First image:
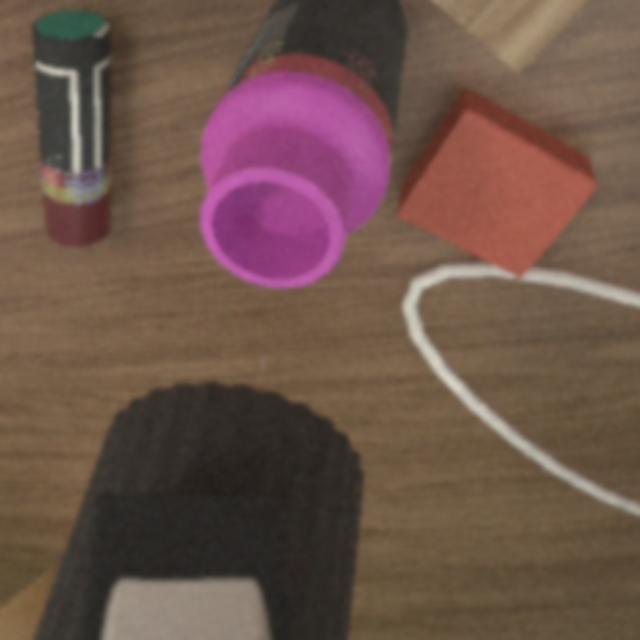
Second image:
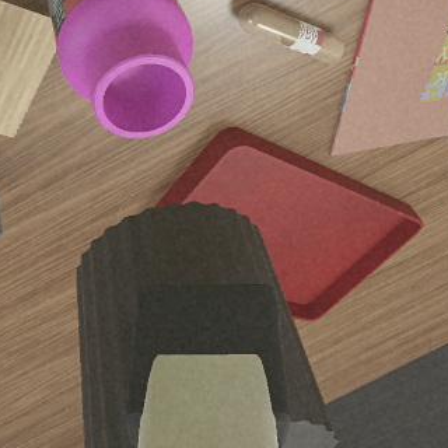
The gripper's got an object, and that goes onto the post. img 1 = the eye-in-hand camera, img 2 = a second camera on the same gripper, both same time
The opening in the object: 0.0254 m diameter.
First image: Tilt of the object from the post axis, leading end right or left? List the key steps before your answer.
Leading end at (232, 468)
10 mm back along its center line: (217, 540)
If it were straight, that would be at (210, 539)
The difference has a component of 7.0 px right
At about 9.1 px/mm, that's 7.0 / 9.1 = 0.8 mm
Its tail end leans asin(0.8 / 10) = 5° that way, so its leading end points left
=> left
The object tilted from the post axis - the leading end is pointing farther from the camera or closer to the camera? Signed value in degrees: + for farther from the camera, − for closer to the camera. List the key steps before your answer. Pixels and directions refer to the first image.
If it were straight, the object would be seen about 56° from end-on
It's seen about 55° from end-on
Its tail end leans 56 - 55 = 1° closer to the camera, so its leading end points farther from the camera
=> 1
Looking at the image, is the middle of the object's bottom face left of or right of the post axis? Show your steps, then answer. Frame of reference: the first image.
Leading end at (232, 468), post at (270, 232)
Gap along the axis ≈ 44.7 mm
Pushed straight on, it lands at (302, 240)
Its miss has a component of 32.6 px right
Scale that way ≈ 6.35 px/mm
Offset = 32.6 / 6.35 = 5.1 mm
=> right
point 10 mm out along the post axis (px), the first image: (256, 272)
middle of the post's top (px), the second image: (145, 99)
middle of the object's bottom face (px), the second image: (172, 266)
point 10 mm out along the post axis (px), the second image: (155, 127)
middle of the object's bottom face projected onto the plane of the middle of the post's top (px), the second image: (122, 102)
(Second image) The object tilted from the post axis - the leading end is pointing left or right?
right
